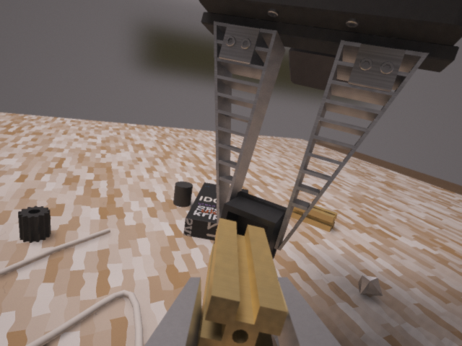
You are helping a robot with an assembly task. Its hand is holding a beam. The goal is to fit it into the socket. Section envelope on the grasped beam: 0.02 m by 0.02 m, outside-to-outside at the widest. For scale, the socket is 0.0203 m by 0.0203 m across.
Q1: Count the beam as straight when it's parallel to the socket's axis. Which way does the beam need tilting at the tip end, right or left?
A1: Right
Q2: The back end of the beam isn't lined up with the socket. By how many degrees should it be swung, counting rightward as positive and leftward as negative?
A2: -21°
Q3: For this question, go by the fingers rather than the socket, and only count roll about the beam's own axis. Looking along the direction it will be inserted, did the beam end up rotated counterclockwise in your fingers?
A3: No
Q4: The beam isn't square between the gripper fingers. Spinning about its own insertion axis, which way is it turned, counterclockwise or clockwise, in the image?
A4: clockwise
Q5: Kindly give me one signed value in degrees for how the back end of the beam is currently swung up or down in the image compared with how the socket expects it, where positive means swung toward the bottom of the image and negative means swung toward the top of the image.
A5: +6°
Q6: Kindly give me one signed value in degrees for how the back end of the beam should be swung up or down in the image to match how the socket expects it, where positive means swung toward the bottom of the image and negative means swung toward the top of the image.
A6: -6°
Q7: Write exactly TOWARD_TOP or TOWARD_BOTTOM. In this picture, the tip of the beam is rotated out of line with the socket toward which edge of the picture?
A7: TOWARD_TOP
